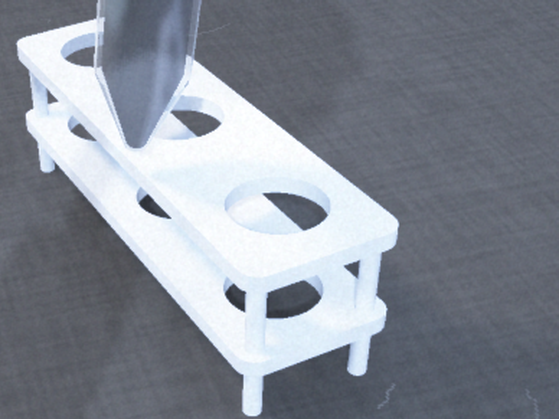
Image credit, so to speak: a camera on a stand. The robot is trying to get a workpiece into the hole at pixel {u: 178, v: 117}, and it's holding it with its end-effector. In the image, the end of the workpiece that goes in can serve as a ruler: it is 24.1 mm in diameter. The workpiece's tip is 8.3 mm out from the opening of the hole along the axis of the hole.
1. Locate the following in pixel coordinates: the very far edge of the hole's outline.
(176, 95)
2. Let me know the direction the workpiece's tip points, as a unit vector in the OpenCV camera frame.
[-0.05, 0.71, 0.70]
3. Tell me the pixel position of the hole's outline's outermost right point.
(224, 114)
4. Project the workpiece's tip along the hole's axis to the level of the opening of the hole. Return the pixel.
(137, 173)
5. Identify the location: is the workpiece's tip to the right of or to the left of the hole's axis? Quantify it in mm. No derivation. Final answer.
11.9 mm left
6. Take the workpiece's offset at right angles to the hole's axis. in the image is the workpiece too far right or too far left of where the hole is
too far left
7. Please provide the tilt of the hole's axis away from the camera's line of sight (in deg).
62
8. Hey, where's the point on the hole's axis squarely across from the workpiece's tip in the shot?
(177, 90)
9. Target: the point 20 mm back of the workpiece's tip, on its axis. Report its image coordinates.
(142, 77)
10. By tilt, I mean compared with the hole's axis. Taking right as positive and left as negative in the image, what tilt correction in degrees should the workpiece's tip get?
7°
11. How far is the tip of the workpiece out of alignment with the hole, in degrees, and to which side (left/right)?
7 degrees, left
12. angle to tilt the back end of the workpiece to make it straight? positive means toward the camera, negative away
-4°
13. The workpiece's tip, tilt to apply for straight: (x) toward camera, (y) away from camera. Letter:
x
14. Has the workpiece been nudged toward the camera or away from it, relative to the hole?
Toward it
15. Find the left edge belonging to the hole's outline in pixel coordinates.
(132, 119)
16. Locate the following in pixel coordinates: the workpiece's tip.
(135, 145)
